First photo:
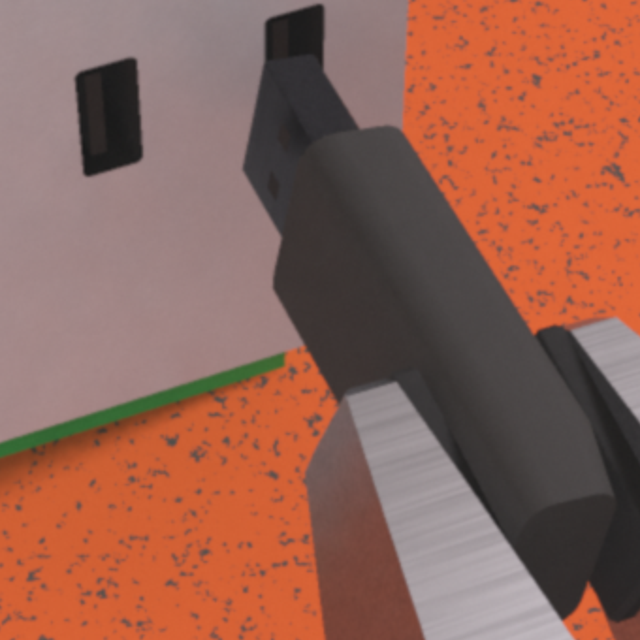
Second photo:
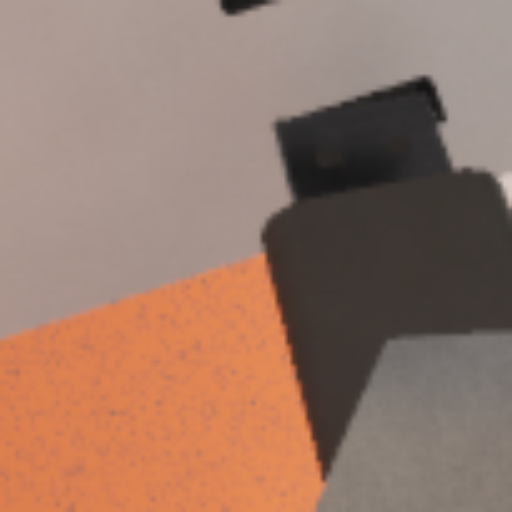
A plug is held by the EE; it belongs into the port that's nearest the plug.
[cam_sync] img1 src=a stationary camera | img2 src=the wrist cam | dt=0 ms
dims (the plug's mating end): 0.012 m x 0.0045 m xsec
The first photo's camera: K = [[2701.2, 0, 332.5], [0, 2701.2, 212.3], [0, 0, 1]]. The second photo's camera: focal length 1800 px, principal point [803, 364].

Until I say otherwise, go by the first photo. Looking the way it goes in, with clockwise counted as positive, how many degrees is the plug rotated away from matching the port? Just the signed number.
+11.3
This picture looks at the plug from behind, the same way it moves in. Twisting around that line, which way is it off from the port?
Clockwise.
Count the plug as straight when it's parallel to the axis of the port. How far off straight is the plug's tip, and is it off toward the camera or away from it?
2.3°, away from the camera
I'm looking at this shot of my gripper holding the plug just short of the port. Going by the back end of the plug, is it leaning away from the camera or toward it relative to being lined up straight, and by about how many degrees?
Toward the camera, 2.3°
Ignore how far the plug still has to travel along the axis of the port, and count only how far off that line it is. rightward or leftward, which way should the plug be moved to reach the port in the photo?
rightward
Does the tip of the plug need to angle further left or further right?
Further right
